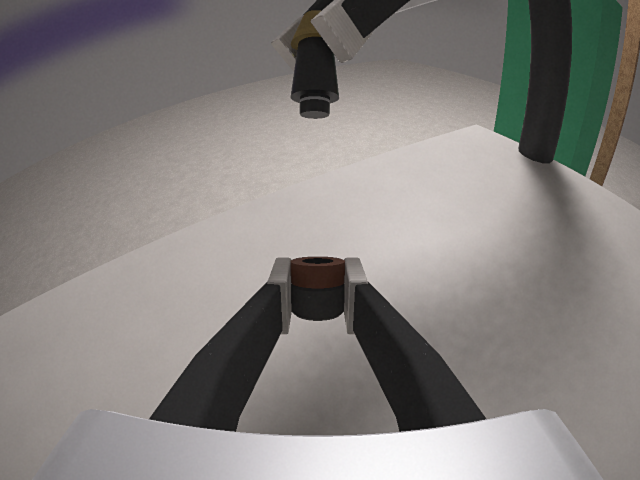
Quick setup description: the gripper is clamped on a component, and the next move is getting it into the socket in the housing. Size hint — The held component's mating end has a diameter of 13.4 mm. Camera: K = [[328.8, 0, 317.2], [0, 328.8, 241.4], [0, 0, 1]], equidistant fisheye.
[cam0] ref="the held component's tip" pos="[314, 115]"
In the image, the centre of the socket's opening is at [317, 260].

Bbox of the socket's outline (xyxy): [301, 258, 333, 263]
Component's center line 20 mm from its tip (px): [315, 74]
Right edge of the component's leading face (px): [328, 115]
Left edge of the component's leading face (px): [300, 115]
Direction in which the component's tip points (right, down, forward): [-0.01, 0.99, 0.11]
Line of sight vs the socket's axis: 79.8 degrees
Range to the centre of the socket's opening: 14.4 cm
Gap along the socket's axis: 6.46 cm
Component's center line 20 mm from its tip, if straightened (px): [314, 74]
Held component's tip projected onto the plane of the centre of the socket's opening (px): [314, 260]
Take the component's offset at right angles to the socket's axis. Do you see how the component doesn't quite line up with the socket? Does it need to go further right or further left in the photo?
It needs to go further right.
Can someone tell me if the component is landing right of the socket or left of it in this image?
It's landing left of it.
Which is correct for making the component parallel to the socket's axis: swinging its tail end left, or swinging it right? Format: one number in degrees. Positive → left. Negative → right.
0.7
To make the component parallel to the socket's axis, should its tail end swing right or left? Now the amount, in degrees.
0.7 degrees left
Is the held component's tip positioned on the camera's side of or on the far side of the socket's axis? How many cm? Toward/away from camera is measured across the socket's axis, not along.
Hard to tell from this view: probably between 0.60 cm to the camera's side and 0.50 cm to the far side. I'd look again from closer, or from another side.
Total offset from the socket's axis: 0.24 cm
